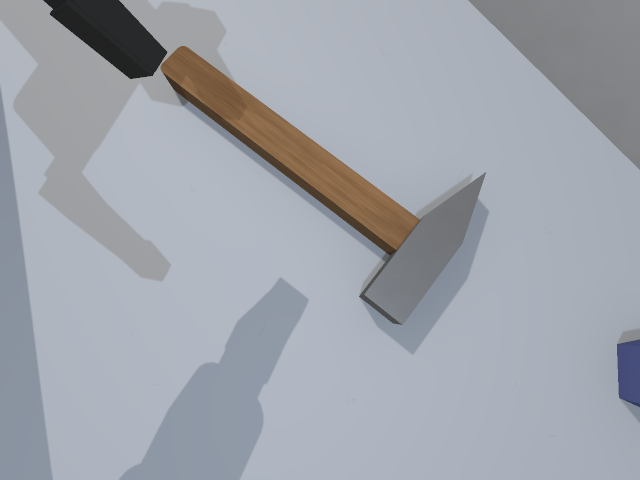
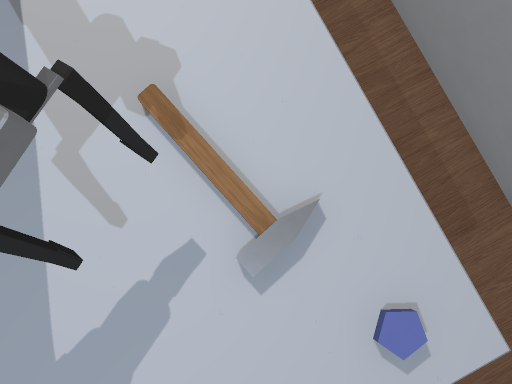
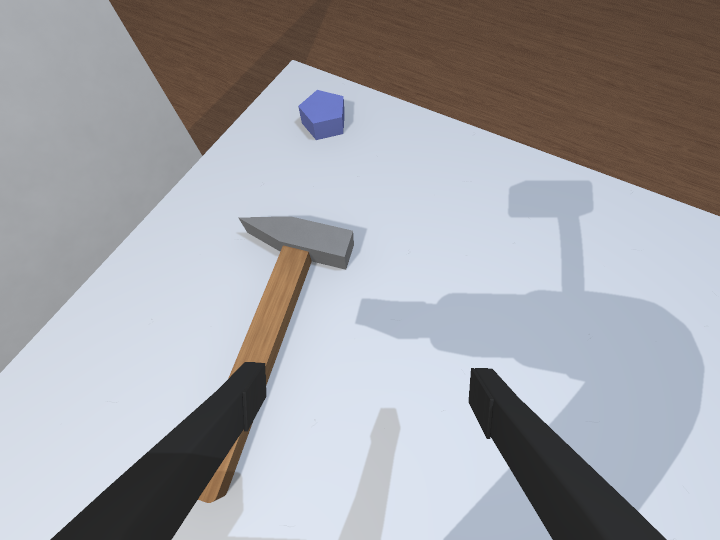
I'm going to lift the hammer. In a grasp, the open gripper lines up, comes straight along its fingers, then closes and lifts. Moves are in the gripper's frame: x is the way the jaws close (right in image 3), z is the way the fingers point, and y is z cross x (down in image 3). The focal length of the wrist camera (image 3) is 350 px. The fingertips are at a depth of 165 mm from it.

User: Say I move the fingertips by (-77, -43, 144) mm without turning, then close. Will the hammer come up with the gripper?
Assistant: No.

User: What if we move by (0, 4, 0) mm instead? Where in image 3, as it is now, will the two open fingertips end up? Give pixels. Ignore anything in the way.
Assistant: (266, 387) and (468, 393)

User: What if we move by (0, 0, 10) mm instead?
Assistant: (272, 369) and (463, 374)

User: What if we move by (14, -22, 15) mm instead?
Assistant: (301, 325) and (493, 330)

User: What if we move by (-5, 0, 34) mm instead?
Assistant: (274, 349) and (443, 353)

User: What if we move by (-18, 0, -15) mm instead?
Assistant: (215, 395) and (437, 402)

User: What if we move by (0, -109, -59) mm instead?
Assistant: (181, 95) and (568, 97)

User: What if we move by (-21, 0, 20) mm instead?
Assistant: (237, 359) and (417, 364)

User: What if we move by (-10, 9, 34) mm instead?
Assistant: (266, 364) and (433, 368)
